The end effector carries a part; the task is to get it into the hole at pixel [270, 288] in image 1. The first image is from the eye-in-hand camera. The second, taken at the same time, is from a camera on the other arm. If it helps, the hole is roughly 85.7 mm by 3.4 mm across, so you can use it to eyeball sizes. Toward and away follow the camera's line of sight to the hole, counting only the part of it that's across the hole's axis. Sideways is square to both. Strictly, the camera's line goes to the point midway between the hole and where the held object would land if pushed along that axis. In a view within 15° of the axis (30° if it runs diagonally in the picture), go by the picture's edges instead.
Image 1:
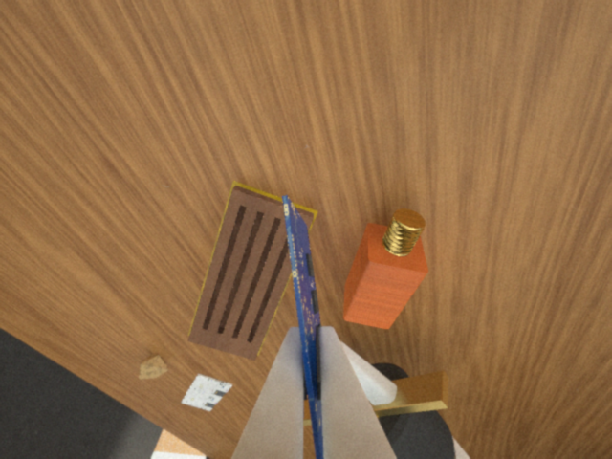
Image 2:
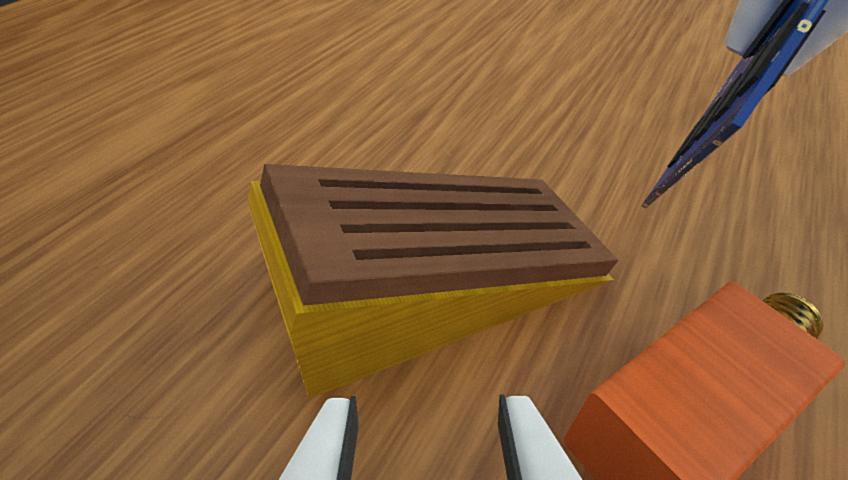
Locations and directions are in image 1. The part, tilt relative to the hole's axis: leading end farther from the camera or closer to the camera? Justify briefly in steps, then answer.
If it were straight, the part would be seen about 38° from end-on
It's seen about 8° from end-on
Its back end leans 38 - 8 = 30° closer to the camera, so its leading end points farther from the camera
=> Farther
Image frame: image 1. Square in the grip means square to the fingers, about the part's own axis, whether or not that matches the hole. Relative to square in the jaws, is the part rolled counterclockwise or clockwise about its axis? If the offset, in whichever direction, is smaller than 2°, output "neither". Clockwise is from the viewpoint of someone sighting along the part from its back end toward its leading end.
Counterclockwise
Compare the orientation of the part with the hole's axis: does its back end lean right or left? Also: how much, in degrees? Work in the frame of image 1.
9° left
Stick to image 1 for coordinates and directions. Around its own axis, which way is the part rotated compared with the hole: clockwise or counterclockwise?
Counterclockwise
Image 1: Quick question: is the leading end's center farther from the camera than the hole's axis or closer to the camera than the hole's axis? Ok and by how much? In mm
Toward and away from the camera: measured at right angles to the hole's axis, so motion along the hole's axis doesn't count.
13.4 mm closer
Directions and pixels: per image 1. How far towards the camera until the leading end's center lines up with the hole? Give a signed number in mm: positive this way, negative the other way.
-13.4
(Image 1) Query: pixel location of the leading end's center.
[318, 317]
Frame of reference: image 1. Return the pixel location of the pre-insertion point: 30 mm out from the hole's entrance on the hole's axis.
[263, 321]
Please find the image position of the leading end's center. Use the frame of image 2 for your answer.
[673, 180]
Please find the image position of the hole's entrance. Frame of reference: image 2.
[490, 248]
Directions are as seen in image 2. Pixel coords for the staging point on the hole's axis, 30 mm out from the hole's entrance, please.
[541, 161]
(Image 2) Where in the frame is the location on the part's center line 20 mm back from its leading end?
[723, 108]
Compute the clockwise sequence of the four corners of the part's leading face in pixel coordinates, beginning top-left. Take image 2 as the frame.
[641, 205], [726, 127], [736, 132], [646, 207]
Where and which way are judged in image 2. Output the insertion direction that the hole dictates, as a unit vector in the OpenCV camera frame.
[-0.35, 0.75, 0.57]
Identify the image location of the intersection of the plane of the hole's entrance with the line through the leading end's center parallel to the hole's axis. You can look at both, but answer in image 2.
[582, 297]
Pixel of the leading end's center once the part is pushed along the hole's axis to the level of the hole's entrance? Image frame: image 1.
[315, 271]
